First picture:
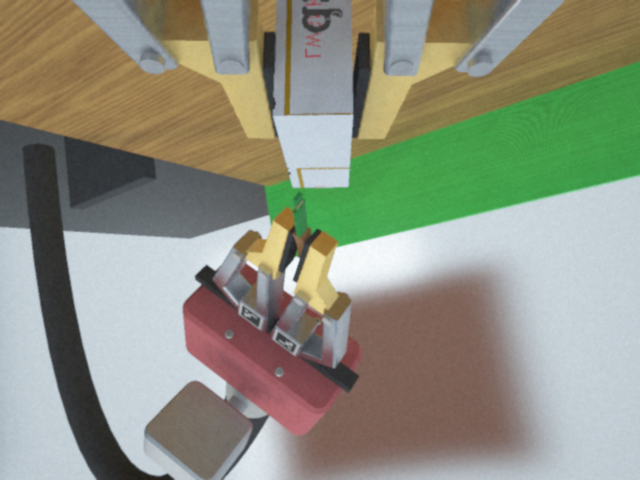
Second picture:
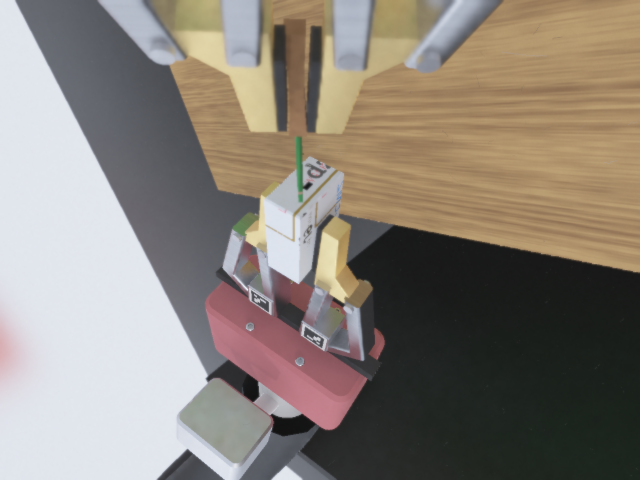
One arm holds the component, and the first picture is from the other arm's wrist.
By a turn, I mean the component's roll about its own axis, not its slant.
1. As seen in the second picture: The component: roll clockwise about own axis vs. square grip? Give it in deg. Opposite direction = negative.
0
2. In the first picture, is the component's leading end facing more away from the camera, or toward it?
toward
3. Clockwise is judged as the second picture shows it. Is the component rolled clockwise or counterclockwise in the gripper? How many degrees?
0°
